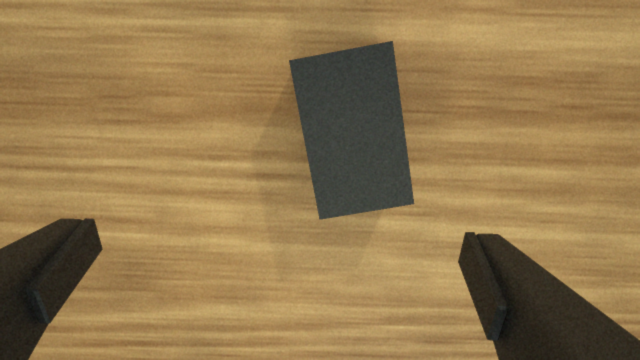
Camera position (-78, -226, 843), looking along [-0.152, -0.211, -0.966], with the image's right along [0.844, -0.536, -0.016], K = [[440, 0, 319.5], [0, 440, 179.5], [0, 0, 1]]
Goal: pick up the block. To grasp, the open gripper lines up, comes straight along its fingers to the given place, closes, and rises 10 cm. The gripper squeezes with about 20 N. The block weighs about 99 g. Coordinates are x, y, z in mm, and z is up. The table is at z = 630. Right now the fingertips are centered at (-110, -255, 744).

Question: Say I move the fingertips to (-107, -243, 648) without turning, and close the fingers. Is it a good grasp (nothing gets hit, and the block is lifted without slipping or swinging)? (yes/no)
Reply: no
